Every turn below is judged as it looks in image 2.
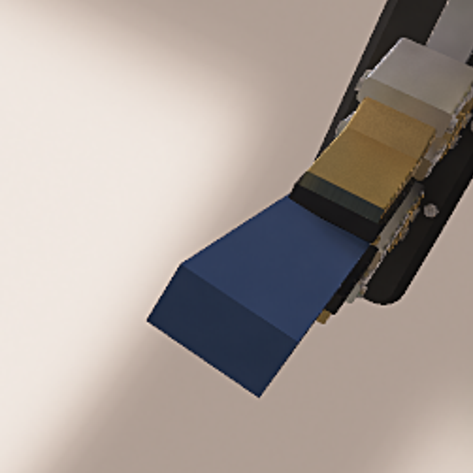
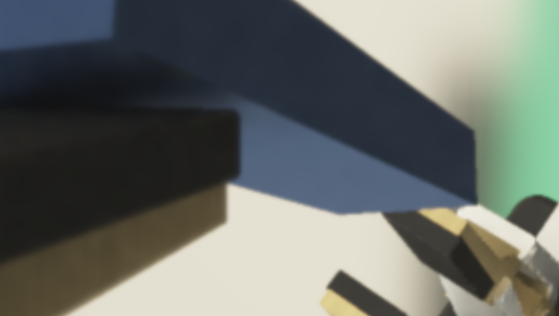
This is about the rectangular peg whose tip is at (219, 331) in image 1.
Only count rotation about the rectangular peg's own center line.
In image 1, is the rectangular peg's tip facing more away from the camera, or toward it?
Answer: toward
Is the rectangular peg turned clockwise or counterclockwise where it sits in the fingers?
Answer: counterclockwise
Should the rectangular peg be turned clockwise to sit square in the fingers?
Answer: yes
